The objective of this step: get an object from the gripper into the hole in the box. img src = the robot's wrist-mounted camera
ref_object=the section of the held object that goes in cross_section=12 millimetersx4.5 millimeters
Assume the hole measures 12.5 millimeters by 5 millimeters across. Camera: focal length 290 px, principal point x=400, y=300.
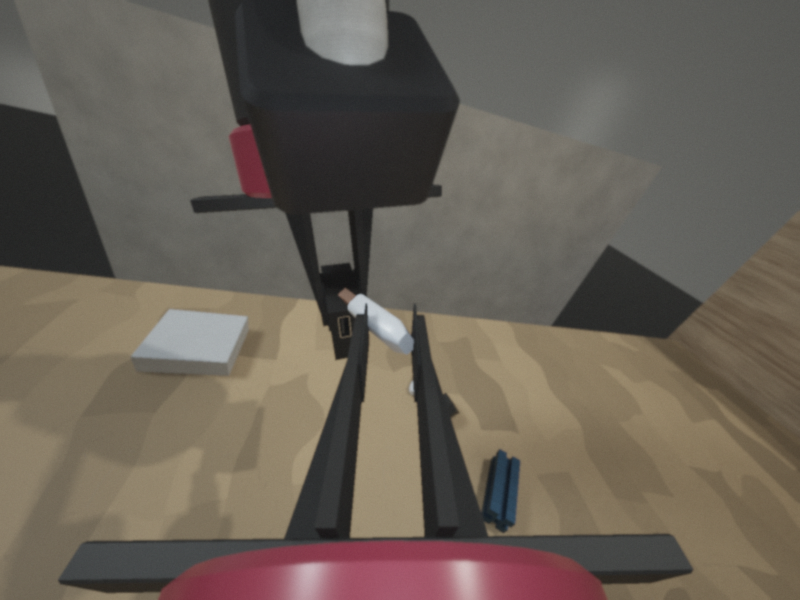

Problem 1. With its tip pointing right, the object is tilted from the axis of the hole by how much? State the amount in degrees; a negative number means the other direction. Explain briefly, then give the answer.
Tip at x=348, y=299
30 mm back along its center line: x=383, y=326
If it were straight, that would be at x=359, y=341
The difference has a component of 26.9 px right
At about 2.57 px/mm, that's 26.9 / 2.57 = 10.5 mm
Its rear end leans asin(10.5 / 30) = 20° that way, so its tip points left
So: -20
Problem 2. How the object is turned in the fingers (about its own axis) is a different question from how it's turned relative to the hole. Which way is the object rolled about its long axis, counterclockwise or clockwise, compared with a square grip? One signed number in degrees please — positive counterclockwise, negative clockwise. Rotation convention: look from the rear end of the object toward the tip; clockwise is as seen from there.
33
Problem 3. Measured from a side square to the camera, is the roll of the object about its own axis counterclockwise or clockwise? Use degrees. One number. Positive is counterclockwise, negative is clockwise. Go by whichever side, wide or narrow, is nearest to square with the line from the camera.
-10
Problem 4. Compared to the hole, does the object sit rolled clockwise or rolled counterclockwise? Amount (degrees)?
28 degrees counterclockwise
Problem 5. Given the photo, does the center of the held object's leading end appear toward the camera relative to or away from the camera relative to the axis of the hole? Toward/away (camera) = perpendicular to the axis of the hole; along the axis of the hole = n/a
toward
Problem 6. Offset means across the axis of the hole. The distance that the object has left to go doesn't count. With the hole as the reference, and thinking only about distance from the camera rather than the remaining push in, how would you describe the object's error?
Closer to the camera than the target
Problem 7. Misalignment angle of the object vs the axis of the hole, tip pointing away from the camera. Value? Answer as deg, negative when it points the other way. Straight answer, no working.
5
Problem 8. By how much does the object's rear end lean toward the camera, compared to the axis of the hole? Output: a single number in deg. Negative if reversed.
5
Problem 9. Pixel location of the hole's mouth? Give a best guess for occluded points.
x=344, y=327
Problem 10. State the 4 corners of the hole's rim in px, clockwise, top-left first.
x=338, y=318, x=348, y=316, x=350, y=335, x=341, y=337
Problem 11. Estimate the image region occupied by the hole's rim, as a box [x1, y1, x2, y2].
[338, 316, 350, 337]
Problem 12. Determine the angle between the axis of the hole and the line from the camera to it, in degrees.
39
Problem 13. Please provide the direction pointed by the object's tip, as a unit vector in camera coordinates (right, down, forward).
[-0.60, -0.36, 0.72]
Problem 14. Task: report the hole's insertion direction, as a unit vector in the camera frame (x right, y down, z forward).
[-0.29, -0.54, 0.79]
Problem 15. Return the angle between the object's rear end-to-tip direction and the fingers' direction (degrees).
38
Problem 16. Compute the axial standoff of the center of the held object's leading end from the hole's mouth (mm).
2.0
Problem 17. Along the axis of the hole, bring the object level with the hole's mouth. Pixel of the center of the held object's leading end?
x=347, y=297
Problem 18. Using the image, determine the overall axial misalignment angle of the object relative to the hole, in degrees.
21
